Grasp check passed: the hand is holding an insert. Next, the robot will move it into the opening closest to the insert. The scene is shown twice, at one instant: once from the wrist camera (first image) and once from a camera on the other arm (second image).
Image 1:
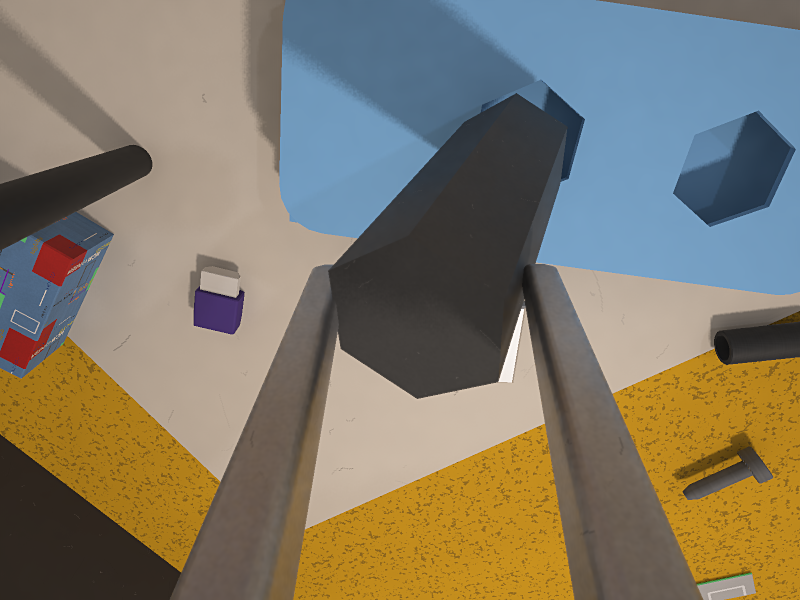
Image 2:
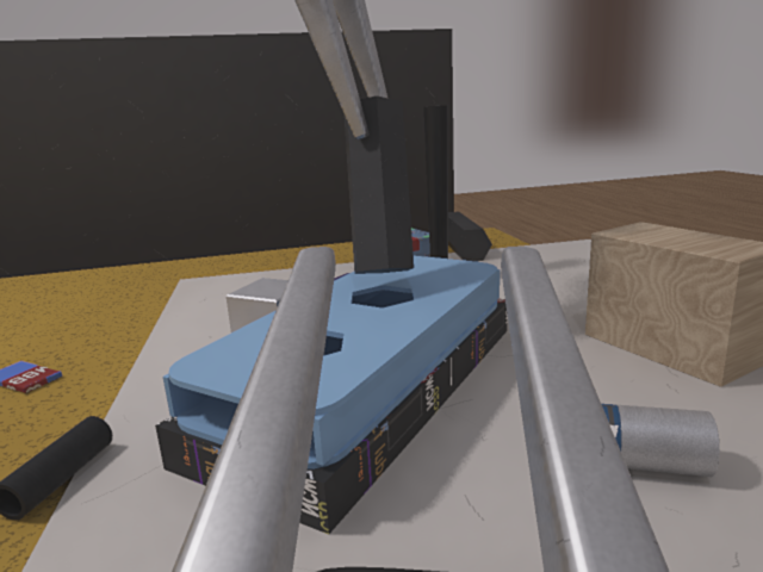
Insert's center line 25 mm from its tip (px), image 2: (380, 227)
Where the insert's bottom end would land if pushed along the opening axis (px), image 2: (384, 292)
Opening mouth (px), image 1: (526, 142)
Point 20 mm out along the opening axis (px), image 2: (380, 262)
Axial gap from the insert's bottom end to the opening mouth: 12.7 mm
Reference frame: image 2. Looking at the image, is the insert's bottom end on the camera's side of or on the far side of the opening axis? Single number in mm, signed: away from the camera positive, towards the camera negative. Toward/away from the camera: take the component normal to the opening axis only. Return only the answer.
6.6
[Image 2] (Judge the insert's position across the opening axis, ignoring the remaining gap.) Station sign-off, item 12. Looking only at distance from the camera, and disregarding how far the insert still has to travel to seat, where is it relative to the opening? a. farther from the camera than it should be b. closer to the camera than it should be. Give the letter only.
a
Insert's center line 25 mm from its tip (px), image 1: (495, 182)
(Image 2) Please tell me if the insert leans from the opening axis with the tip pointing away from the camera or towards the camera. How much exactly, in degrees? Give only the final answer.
21° towards
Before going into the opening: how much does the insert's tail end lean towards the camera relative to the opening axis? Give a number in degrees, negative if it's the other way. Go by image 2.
-21
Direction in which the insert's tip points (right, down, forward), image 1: [0.36, -0.55, 0.76]
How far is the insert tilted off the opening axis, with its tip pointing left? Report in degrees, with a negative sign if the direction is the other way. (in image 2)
-1
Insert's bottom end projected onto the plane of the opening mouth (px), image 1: (506, 146)
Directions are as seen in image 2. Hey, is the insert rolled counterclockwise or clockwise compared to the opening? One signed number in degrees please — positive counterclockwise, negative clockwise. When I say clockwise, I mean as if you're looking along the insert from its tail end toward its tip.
9
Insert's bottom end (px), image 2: (383, 271)
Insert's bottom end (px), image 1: (512, 153)
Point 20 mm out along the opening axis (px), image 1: (538, 153)
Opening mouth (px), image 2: (382, 296)
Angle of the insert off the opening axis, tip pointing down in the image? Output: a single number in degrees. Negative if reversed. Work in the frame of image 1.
-9
